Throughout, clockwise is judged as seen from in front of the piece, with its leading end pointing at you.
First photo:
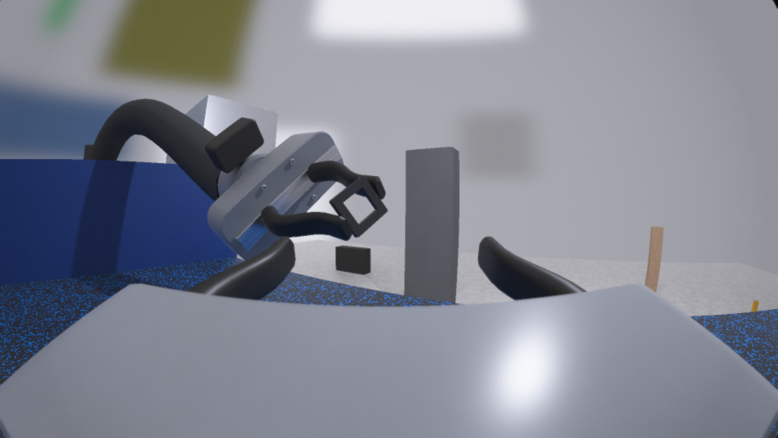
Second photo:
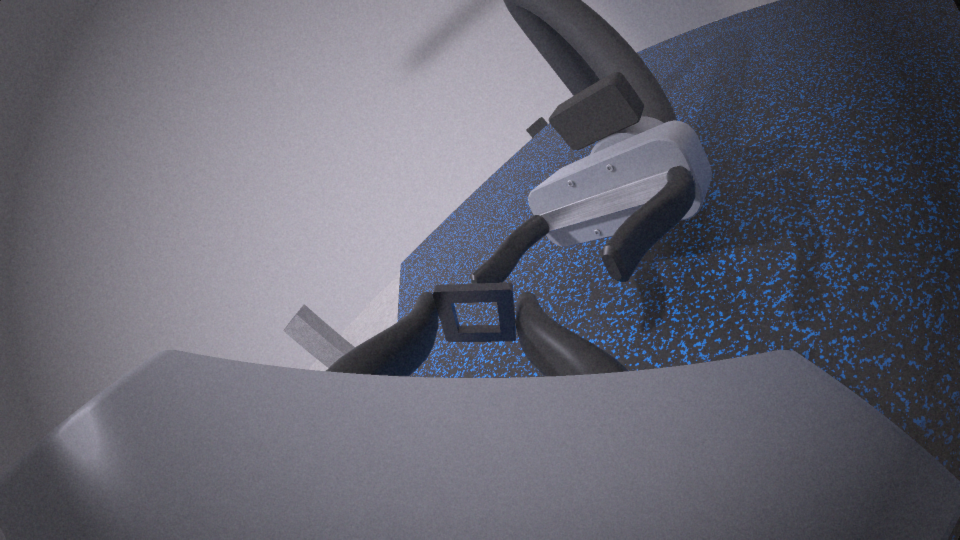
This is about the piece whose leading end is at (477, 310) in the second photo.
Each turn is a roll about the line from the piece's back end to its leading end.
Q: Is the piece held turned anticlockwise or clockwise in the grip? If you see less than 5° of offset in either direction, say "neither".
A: Clockwise

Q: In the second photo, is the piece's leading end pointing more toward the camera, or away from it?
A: Away

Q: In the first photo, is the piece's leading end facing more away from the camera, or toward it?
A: Toward

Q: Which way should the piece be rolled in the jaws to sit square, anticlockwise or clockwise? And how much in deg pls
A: 7° anticlockwise
